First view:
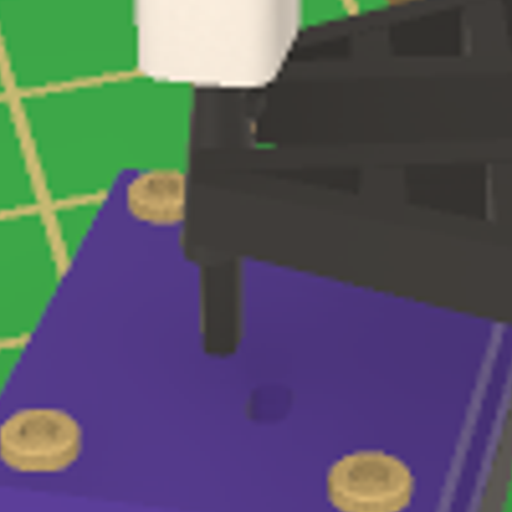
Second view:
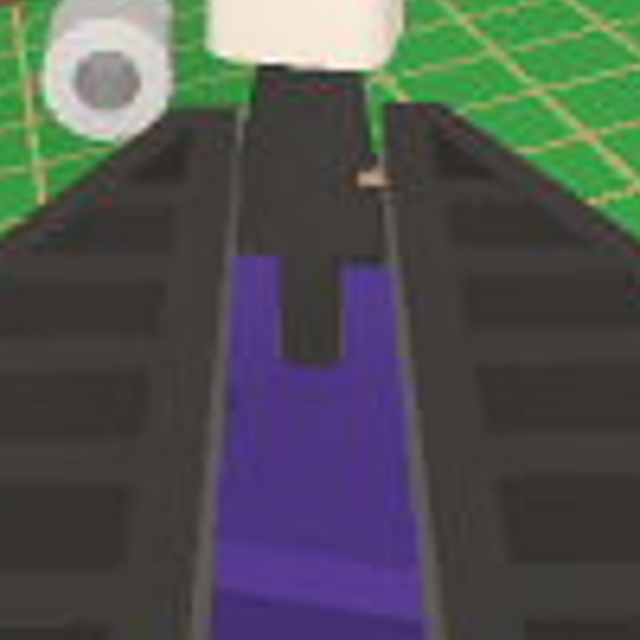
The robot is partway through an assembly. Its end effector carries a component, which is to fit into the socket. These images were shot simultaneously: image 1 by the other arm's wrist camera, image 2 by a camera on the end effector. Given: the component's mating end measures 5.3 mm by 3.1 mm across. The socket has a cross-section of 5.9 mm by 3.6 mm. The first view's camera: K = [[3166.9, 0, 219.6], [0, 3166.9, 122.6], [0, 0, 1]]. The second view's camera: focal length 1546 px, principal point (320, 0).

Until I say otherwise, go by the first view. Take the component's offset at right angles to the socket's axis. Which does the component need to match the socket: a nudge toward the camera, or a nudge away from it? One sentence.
It needs a nudge toward the camera.
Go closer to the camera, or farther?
Closer.
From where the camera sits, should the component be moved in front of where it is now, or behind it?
in front
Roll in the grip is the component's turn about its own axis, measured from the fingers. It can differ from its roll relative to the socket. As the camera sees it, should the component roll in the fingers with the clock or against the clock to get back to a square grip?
against the clock
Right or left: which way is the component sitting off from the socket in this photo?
left
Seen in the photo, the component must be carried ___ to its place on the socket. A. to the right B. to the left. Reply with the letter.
A
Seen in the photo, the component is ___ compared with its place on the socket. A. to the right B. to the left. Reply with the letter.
B
